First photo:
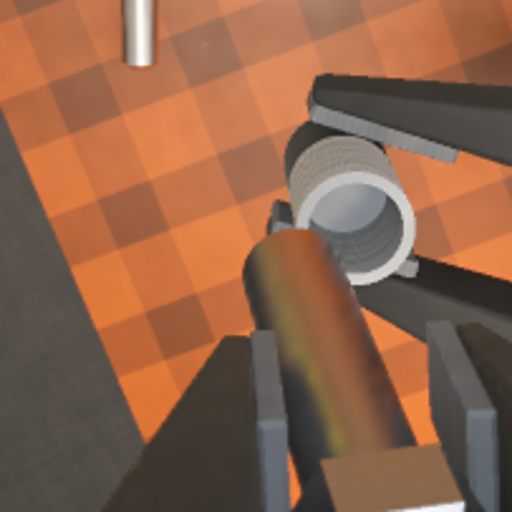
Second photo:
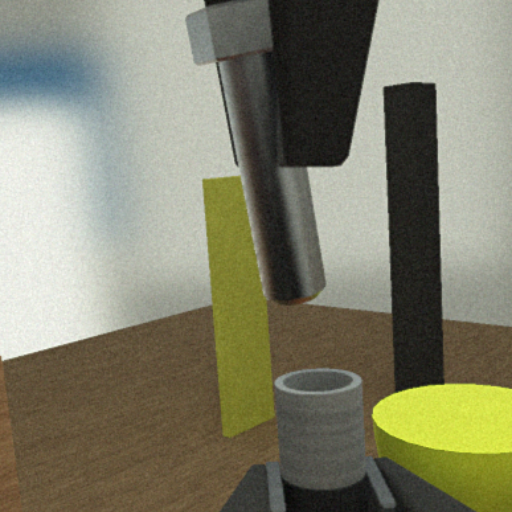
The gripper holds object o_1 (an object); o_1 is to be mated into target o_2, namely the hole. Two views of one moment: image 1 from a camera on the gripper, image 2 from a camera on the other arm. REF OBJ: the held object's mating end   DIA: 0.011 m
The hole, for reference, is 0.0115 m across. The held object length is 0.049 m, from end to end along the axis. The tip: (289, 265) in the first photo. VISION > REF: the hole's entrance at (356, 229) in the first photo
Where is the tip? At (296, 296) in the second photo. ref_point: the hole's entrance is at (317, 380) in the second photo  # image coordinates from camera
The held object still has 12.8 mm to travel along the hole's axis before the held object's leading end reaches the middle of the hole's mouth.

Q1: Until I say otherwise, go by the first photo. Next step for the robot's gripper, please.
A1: Swing the object's tail end 5° left and 11° towards the camera, pivoting on its tip. Move the object 8.5 mm right and 2.6 mm away from the camera. Then slide it straight in.
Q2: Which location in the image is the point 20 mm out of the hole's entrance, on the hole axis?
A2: (377, 295)
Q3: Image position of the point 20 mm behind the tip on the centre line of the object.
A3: (327, 374)
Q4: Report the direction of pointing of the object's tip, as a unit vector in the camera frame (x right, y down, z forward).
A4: [-0.12, -0.33, 0.94]
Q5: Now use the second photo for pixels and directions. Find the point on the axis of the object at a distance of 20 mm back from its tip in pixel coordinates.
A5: (276, 184)
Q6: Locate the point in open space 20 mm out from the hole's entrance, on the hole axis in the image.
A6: (310, 260)
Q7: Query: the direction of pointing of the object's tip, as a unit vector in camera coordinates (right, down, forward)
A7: [0.20, 0.93, 0.30]
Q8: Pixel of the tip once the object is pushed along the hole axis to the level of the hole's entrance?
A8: (300, 367)
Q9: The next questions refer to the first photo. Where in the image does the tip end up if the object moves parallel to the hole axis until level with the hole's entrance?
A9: (282, 225)
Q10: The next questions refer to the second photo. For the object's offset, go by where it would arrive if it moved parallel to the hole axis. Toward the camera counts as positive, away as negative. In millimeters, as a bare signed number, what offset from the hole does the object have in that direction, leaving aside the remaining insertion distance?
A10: -8.4
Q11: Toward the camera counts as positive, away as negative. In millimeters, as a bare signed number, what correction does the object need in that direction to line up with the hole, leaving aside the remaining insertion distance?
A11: 8.4
